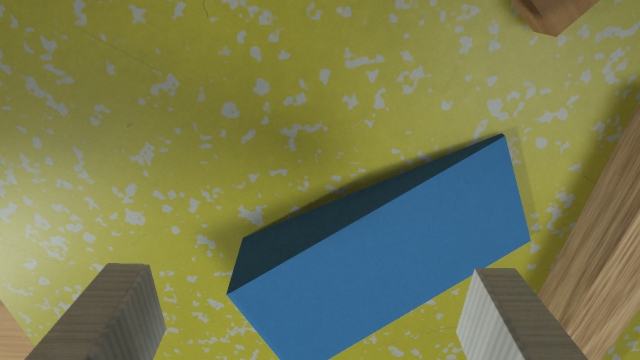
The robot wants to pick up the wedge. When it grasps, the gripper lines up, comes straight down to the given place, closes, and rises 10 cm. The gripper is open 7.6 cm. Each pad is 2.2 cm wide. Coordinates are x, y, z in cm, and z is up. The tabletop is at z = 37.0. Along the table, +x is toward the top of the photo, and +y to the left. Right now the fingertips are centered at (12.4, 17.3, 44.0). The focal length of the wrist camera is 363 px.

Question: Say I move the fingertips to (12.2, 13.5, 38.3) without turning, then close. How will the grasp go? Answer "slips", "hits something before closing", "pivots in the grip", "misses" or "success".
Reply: slips

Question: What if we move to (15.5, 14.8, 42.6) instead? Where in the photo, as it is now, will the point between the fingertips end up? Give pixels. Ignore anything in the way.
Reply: (416, 165)
